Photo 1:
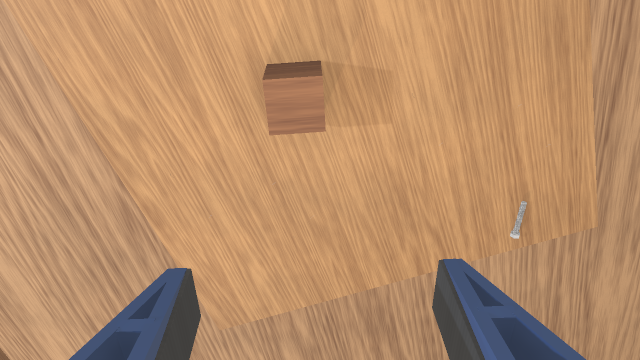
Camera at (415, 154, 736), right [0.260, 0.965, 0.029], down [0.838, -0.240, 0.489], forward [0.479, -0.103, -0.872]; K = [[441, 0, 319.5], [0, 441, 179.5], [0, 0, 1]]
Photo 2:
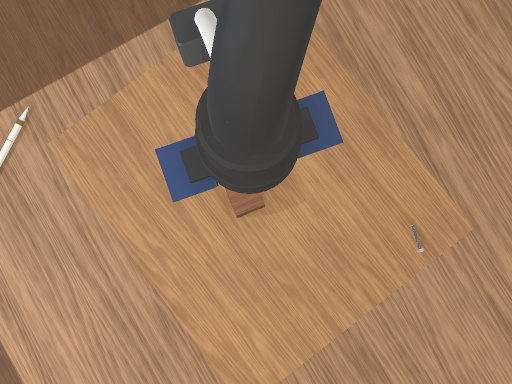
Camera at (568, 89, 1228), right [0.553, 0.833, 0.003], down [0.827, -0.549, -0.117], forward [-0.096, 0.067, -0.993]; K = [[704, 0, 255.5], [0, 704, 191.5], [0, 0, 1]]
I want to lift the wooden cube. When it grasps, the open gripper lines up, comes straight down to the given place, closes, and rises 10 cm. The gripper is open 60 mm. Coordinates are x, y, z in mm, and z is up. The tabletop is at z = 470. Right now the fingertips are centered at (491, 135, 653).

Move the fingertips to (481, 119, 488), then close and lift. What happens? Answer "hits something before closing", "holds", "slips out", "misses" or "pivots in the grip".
holds

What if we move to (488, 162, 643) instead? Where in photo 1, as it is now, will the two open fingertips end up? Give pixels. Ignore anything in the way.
(297, 235) and (526, 227)

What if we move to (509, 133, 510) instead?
(259, 132) and (368, 129)
